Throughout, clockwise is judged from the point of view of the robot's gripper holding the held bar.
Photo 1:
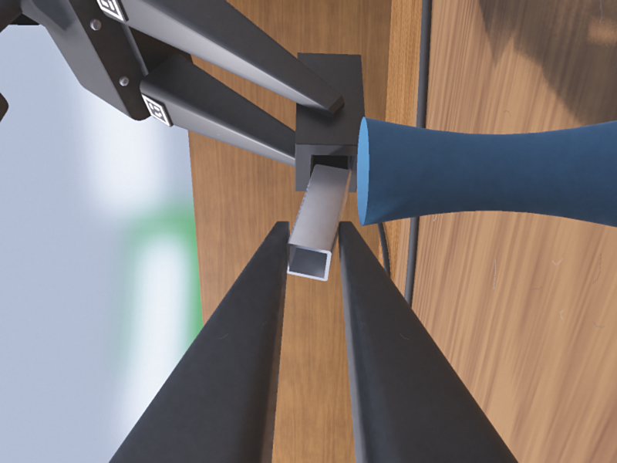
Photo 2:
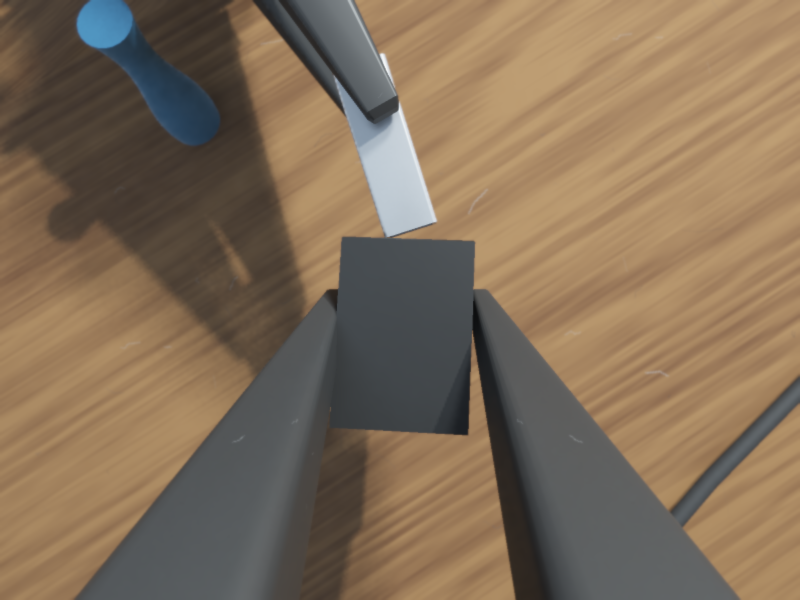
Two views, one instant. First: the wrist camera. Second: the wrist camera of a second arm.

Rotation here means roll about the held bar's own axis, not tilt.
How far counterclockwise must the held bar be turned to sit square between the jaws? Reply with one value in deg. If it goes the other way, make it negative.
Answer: 4
